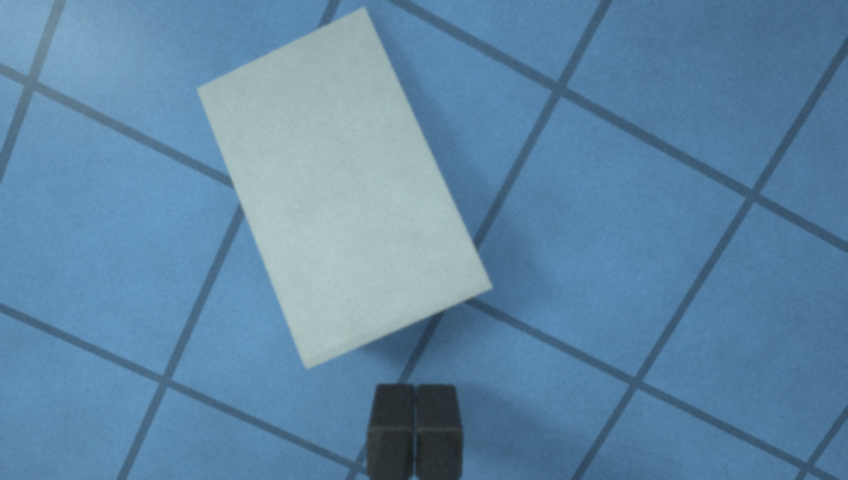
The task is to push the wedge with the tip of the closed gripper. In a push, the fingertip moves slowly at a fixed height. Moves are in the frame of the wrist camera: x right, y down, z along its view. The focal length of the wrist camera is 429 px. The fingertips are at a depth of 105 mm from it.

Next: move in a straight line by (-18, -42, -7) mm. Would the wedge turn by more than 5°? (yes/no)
yes

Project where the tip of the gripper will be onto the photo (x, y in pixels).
(335, 235)

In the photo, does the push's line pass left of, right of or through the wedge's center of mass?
Left of it

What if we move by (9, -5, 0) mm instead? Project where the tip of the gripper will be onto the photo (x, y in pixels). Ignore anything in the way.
(453, 384)
